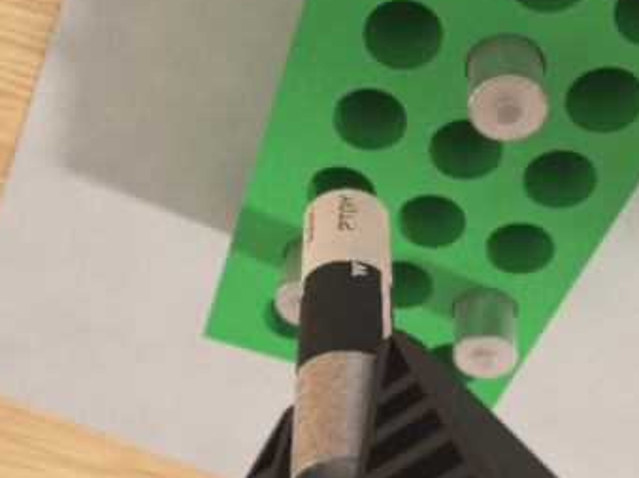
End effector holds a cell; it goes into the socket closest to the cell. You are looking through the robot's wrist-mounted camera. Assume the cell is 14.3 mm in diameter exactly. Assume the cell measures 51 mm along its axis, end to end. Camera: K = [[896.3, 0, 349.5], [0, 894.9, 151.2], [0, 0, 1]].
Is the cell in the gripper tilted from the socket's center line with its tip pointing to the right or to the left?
left
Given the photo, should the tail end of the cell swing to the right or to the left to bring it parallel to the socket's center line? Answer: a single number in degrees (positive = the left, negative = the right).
6.5
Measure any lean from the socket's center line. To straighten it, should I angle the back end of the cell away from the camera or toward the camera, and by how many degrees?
Toward the camera, 2.6 degrees
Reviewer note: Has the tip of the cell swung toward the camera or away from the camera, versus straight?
The tip has swung 2.6° toward the camera.
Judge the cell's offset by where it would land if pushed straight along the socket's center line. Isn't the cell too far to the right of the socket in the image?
No
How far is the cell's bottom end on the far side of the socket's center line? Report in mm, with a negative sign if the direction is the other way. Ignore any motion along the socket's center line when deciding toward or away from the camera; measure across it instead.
-5
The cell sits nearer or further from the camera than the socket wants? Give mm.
Nearer, 5 mm.
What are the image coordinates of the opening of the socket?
(369, 120)
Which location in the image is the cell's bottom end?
(346, 219)
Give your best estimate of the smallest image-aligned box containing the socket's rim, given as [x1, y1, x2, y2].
[333, 88, 407, 150]
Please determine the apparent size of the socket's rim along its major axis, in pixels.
75 px
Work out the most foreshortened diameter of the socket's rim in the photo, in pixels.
61 px
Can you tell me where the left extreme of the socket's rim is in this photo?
(333, 114)
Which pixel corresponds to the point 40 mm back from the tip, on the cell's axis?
(345, 422)
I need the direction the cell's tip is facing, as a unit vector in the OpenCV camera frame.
[0.00, -0.63, 0.77]
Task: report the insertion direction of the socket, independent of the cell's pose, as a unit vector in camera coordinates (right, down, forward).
[0.11, -0.58, 0.81]
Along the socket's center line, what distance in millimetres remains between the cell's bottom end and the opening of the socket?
39 mm
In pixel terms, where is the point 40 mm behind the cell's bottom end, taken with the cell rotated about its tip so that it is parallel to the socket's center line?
(314, 409)
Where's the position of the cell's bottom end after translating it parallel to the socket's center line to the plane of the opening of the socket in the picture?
(367, 97)
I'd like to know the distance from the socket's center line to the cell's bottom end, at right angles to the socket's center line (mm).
6 mm
